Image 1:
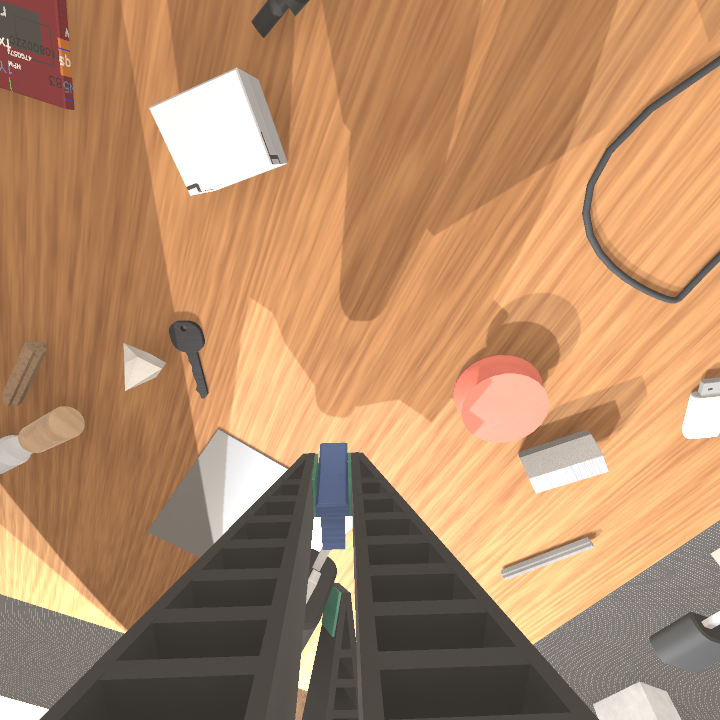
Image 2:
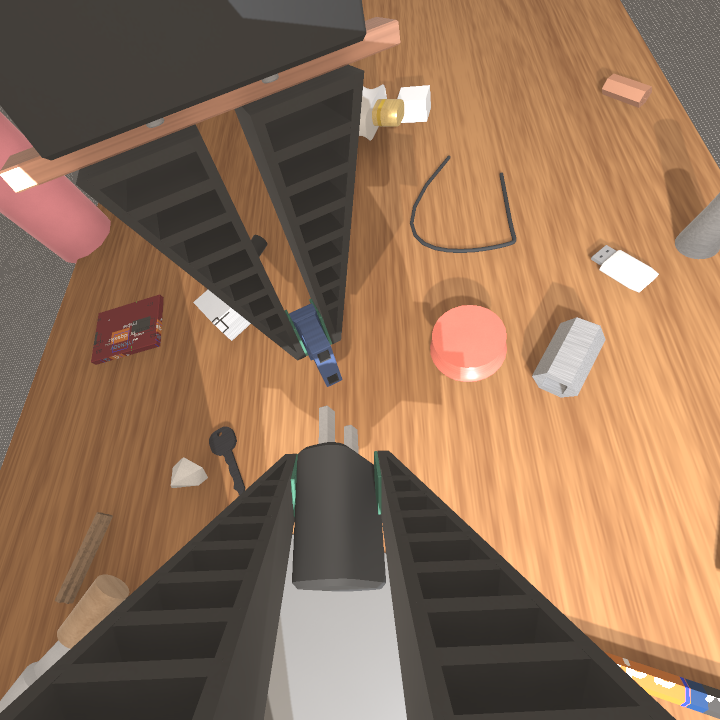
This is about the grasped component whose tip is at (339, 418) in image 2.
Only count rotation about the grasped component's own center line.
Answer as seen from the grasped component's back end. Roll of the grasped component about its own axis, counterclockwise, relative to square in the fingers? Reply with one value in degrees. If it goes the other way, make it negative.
26
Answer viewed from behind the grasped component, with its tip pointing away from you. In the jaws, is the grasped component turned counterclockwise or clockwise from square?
counterclockwise
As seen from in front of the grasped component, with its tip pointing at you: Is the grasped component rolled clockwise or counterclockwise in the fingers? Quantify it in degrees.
clockwise, 26°
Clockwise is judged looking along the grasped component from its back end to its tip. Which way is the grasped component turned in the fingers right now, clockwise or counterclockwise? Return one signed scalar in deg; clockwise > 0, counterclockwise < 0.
-26
